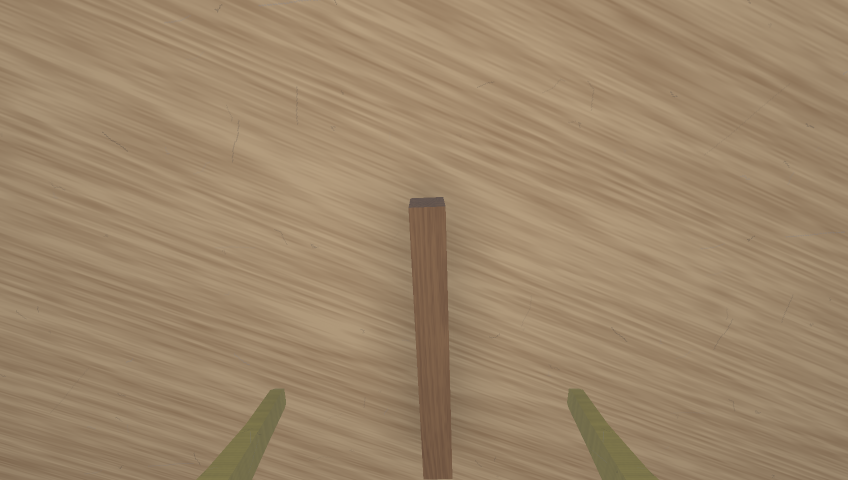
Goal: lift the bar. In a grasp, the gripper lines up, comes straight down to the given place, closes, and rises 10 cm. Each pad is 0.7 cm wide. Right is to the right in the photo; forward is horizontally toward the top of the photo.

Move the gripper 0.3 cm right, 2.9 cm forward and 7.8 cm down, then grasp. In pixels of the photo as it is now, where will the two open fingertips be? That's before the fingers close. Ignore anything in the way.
(342, 235) and (522, 234)

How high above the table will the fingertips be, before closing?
3.3 cm

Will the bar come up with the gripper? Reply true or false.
false

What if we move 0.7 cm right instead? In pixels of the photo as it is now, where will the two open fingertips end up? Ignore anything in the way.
(306, 395) and (589, 395)

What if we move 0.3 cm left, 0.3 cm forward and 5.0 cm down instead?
(319, 309) and (519, 309)
